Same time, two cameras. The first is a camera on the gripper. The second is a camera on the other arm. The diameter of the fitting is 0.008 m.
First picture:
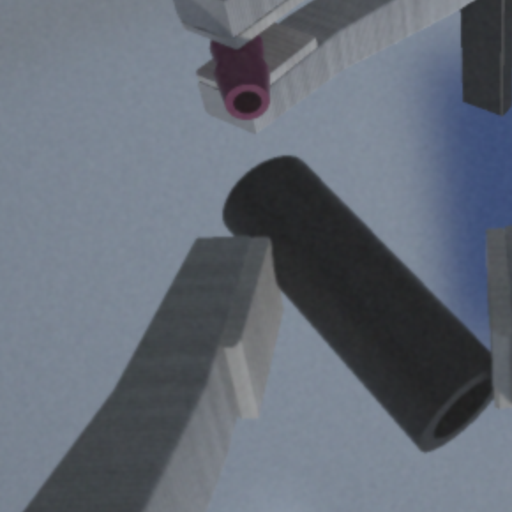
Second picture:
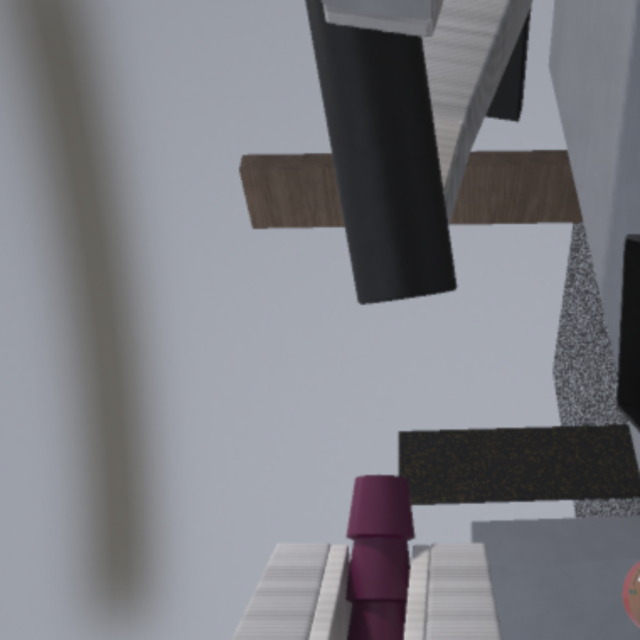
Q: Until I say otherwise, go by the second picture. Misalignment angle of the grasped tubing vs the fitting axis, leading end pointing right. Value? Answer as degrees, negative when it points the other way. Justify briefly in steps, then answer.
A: Leading end at [408, 297]
20 mm back along its center line: [379, 119]
If it were straight, that would be at [409, 145]
The difference has a component of 30.0 px left
At about 8.39 px/mm, that's 30.0 / 8.39 = 3.6 mm
Its back end leans asin(3.6 / 20) = 10° that way, so its leading end points right
So: 10
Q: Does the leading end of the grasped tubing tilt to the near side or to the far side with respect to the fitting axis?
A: Far side
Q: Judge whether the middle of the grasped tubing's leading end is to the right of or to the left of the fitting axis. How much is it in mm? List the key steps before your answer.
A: Leading end at [408, 297], fitting at [381, 479]
Gap along the axis ≈ 22.5 mm
Pushed straight on, it lands at [405, 479]
Its miss has a component of 24.1 px right
Scale that way ≈ 8.57 px/mm
Offset = 24.1 / 8.57 = 2.8 mm
So: Right, 2.8 mm
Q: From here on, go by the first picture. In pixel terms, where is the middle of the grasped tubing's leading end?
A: [265, 194]
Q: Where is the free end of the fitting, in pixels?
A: [247, 102]
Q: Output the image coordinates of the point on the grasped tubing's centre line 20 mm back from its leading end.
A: [366, 303]
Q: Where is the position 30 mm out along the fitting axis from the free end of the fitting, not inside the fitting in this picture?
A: [277, 254]
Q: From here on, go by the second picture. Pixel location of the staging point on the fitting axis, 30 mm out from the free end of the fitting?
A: [385, 239]
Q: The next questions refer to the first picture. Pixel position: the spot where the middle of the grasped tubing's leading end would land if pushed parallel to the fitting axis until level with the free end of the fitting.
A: [244, 86]
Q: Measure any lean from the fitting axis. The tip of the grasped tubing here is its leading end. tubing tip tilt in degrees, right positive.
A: -25
